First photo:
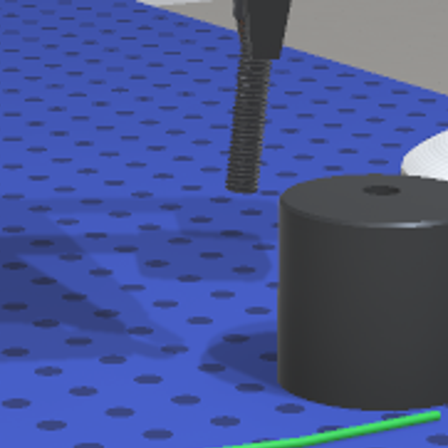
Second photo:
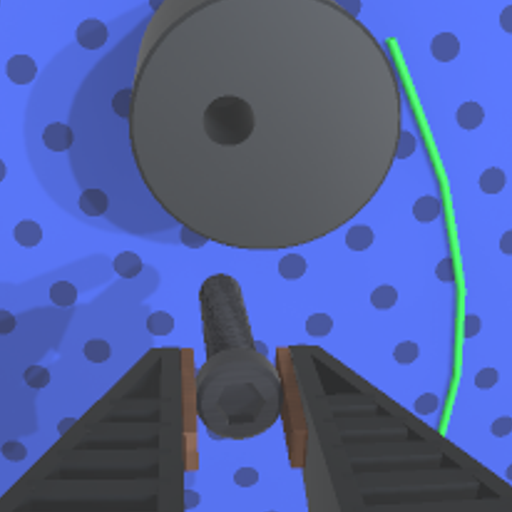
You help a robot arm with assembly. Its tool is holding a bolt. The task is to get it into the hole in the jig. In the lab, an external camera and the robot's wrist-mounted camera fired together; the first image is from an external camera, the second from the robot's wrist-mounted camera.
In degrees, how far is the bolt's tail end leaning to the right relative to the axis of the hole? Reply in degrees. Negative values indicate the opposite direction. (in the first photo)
6
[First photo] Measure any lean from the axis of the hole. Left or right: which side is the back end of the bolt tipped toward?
Right
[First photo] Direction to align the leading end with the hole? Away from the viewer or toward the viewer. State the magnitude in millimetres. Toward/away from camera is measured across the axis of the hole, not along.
3.5 mm away
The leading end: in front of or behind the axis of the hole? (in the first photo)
In front
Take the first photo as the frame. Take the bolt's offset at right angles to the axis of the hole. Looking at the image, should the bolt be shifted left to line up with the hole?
No
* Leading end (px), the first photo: (241, 189)
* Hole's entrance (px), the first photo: (381, 190)
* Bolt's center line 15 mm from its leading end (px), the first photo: (248, 125)
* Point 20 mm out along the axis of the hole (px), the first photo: (384, 104)
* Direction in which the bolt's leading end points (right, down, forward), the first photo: [-0.11, 0.91, 0.39]
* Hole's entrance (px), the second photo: (228, 120)
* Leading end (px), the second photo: (220, 293)
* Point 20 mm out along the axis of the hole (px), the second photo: (236, 155)
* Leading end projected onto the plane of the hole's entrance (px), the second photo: (219, 291)
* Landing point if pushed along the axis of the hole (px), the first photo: (241, 191)
